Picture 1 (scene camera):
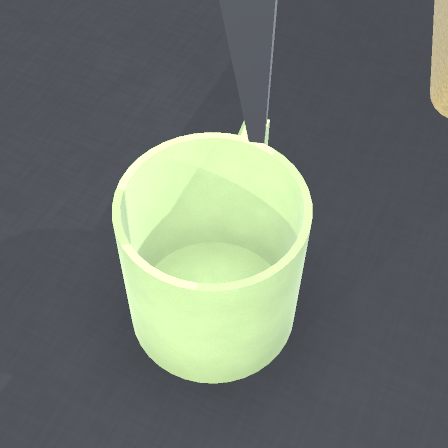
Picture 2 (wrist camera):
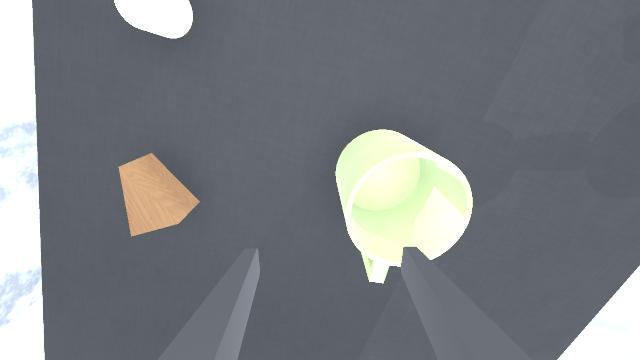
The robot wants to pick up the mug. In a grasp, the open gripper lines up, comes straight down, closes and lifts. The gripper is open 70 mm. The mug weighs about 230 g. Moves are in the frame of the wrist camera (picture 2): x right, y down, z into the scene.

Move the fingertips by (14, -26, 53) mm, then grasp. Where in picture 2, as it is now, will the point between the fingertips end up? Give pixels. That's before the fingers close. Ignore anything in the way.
(348, 198)

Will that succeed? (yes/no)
yes

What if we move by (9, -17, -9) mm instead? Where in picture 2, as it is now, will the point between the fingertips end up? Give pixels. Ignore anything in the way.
(350, 228)

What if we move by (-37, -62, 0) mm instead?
(254, 131)
